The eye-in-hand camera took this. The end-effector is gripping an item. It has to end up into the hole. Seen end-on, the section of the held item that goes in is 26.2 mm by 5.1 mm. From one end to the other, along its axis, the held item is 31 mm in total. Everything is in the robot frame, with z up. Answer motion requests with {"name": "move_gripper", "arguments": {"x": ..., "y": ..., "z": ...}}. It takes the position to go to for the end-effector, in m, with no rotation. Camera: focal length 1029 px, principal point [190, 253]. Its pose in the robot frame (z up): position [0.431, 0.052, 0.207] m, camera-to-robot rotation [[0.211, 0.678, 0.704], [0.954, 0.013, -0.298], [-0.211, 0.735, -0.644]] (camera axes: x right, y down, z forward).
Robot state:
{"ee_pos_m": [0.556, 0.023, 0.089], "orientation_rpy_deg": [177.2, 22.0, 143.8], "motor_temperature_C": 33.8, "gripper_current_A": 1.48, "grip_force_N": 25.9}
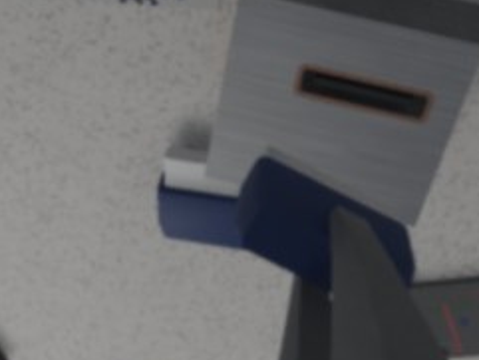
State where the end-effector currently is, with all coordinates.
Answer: [0.556, 0.023, 0.089]
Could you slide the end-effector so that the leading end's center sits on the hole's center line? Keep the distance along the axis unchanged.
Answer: {"name": "move_gripper", "arguments": {"x": 0.558, "y": 0.028, "z": 0.089}}
